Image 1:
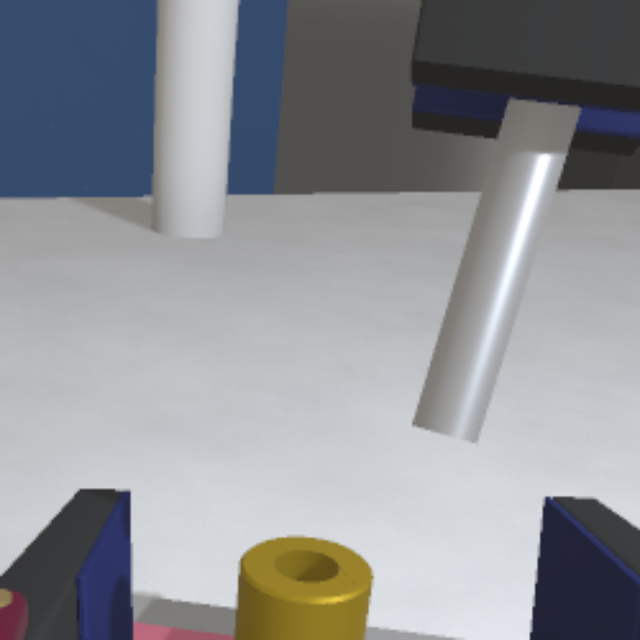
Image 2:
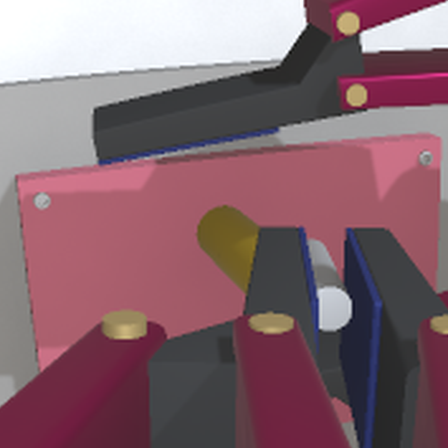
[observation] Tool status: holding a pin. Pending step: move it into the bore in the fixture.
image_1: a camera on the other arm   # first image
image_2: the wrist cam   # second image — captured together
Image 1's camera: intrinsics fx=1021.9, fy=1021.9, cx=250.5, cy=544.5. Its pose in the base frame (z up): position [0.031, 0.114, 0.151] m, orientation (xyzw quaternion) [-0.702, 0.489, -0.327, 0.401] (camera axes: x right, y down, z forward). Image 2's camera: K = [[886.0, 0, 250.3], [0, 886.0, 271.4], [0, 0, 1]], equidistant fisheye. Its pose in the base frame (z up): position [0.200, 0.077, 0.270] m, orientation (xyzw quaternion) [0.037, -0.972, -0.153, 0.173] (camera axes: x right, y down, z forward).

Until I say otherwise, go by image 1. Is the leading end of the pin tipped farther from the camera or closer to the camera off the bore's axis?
closer
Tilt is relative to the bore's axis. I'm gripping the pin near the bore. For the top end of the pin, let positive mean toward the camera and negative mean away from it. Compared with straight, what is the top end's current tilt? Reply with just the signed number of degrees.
-19
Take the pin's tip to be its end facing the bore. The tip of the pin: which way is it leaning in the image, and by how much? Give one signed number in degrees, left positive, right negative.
9°
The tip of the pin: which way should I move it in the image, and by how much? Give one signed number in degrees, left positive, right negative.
-9°
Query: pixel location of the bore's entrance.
(306, 565)
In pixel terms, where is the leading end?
(444, 434)
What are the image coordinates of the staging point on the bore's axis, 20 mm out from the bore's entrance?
(325, 388)
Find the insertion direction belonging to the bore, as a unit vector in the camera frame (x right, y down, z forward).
[-0.07, 0.88, 0.46]
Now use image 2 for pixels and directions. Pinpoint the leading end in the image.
(311, 255)
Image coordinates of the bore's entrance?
(282, 285)
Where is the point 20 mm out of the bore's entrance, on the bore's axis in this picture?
(318, 318)
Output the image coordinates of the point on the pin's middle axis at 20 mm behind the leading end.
(318, 274)
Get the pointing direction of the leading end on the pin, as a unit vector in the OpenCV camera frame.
[0.01, -0.19, 0.98]
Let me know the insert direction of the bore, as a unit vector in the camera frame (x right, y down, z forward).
[-0.33, -0.31, 0.89]
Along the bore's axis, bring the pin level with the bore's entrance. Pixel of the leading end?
(281, 233)
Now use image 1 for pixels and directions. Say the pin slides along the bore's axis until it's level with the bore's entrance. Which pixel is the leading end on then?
(419, 580)
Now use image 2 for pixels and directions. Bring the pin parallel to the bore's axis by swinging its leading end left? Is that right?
yes
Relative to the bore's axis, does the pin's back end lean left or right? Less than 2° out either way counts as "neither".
left
